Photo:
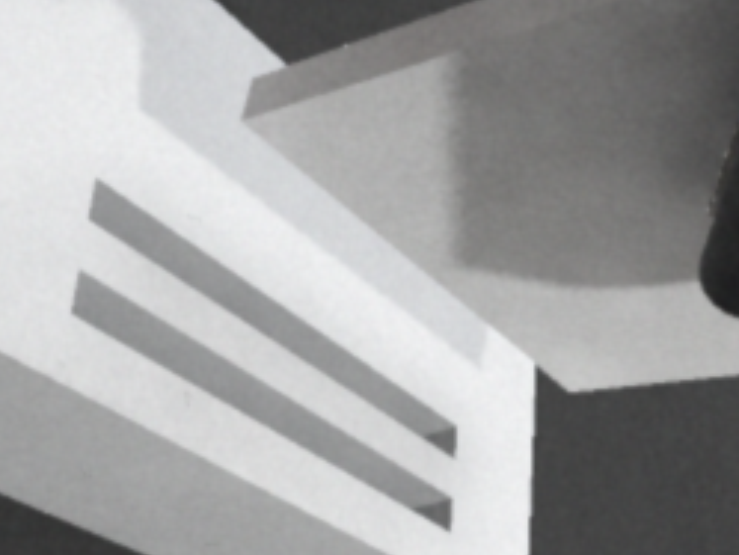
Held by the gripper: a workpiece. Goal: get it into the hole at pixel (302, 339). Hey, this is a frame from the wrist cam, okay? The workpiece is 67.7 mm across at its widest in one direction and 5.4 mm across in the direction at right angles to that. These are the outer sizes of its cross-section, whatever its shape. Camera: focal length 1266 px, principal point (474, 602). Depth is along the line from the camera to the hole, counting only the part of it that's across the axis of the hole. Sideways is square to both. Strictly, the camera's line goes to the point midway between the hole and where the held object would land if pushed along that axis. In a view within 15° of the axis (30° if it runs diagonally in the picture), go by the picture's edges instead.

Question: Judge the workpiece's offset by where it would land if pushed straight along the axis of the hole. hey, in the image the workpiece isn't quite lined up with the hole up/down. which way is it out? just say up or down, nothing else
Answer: up
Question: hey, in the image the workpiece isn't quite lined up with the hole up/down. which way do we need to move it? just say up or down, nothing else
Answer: down
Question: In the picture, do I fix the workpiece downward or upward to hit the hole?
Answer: Fix it downward in the picture.
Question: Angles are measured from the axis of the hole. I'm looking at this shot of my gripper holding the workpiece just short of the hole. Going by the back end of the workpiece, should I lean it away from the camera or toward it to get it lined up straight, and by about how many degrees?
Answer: Away from the camera, 7°
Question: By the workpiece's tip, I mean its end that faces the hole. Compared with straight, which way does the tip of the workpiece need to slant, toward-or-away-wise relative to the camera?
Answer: Toward the camera
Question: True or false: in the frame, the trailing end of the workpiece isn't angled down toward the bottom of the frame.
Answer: False
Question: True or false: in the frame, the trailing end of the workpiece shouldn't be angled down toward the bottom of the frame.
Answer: True
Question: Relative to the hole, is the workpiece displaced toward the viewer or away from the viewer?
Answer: Away from the viewer
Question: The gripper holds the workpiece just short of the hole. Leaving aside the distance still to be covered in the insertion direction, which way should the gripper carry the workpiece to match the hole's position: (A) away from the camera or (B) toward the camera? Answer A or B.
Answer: B
